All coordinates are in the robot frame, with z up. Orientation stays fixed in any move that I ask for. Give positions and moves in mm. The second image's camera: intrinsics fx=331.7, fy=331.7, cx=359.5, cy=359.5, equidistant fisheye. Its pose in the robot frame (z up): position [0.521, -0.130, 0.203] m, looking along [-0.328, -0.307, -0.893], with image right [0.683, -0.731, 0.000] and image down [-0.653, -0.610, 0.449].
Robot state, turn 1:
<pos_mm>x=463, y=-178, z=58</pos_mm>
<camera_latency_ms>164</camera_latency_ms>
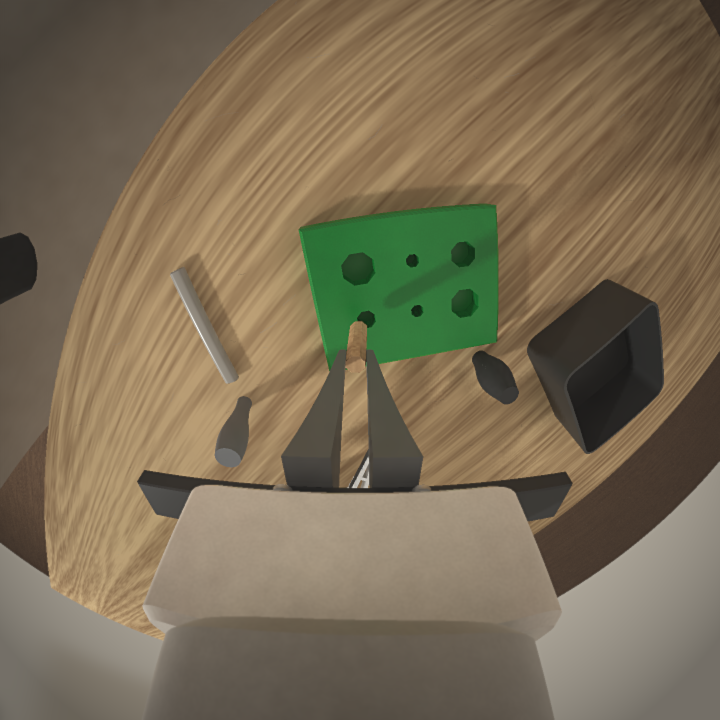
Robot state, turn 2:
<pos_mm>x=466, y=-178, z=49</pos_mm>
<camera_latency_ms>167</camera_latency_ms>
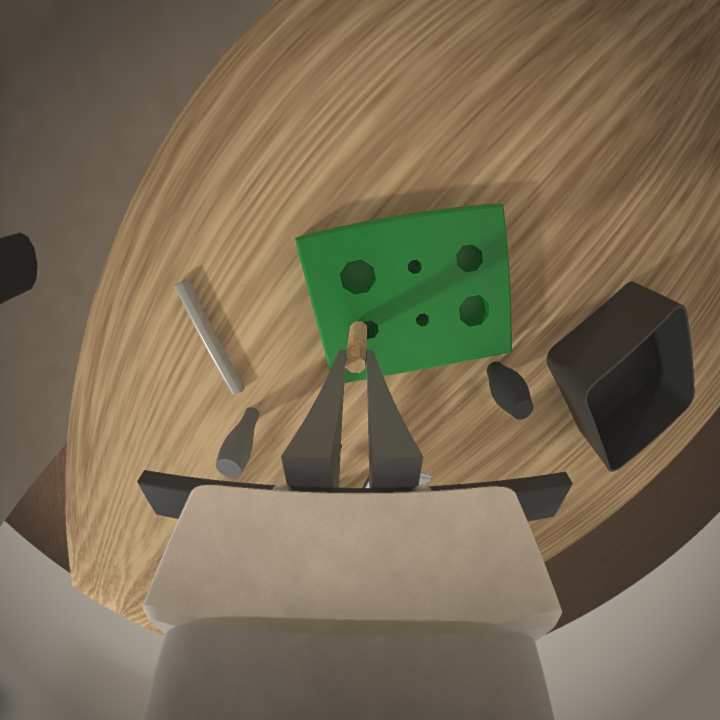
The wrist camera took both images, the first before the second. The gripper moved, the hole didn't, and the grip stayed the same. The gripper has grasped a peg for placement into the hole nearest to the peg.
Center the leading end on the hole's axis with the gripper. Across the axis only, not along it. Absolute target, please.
x=469, y=-184, z=49
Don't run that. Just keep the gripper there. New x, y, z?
x=466, y=-178, z=49
